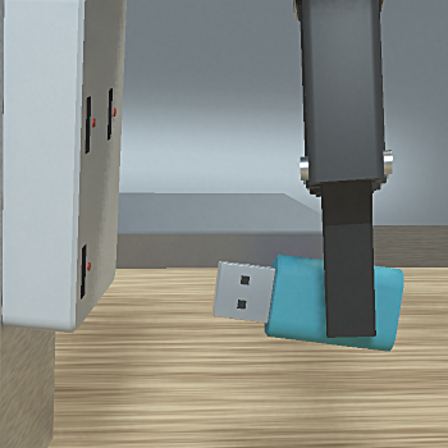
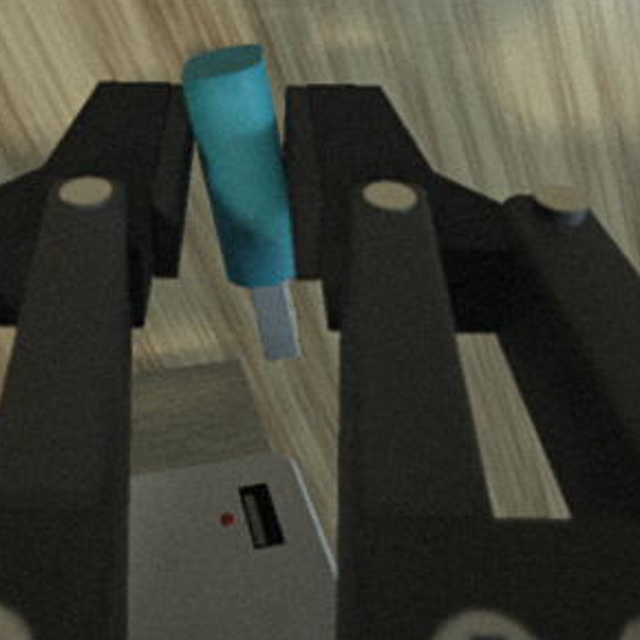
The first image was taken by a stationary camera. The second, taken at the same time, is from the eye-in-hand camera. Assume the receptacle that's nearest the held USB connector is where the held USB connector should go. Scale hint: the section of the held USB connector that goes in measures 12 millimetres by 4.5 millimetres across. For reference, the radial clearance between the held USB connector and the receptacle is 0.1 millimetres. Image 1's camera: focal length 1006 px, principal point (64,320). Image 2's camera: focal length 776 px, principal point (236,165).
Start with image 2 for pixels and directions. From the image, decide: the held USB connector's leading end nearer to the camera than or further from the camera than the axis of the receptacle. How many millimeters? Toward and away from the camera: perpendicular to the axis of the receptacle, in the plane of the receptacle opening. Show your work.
Image 2: leading end at (281,335), receptacle at (260,514)
Image 1: leading end at (216,288), receptacle at (83,271)
Let g be the gap along the axis, d the offset away from image 2's camera, and s the offset to the right in image 2
s ≈ 3.4 mm
In image 2 it looks 22.1 mm out along the axis: 0.7 g + 0.71 d - 0.01 s = 22.1
In image 1 it looks 1.2 mm across the axis (down is positive): 1.0 d + 0.03 s = 1.2
Solving: g = 30.5 mm, d = 1.1 mm
=> further, 1.1 mm

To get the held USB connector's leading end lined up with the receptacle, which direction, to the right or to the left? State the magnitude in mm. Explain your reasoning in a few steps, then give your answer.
Leading end at (281,335), receptacle at (260,514)
Gap along the axis ≈ 30.5 mm
Pushed straight in, it lands at (283,508)
Its miss has a component of 23.0 px to the right
Scale that way ≈ 6.67 px/mm
Offset = 23.0 / 6.67 = 3.4 mm
=> left, 3.4 mm

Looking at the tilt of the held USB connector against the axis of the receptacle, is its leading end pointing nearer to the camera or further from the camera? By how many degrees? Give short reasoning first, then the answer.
If it were straight, the held USB connector would be seen about 56° from end-on
It's seen about 59° from end-on
Its rear end leans 59 - 56 = 3° further from the camera, so its leading end points nearer to the camera
=> nearer, 3°

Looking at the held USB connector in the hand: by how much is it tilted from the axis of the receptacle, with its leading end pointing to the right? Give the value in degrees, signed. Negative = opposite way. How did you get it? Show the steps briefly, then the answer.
Leading end at (281,335)
30 mm back along its center line: (237,128)
If it were straight, that would be at (278,126)
The difference has a component of 41.5 px to the left
At about 8.1 px/mm, that's 41.5 / 8.1 = 5.1 mm
Its rear end leans asin(5.1 / 30) = 10° that way, so its leading end points to the right
=> 10

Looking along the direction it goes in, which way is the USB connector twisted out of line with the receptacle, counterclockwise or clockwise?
It's twisted 12° clockwise out of line.

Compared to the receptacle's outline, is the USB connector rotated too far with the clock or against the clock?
with
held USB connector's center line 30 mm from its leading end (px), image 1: (353,305)
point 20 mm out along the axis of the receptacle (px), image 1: (170,279)
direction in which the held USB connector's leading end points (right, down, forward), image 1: [-0.99, -0.12, 0.04]
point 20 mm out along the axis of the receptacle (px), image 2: (257,404)
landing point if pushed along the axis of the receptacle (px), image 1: (80,277)
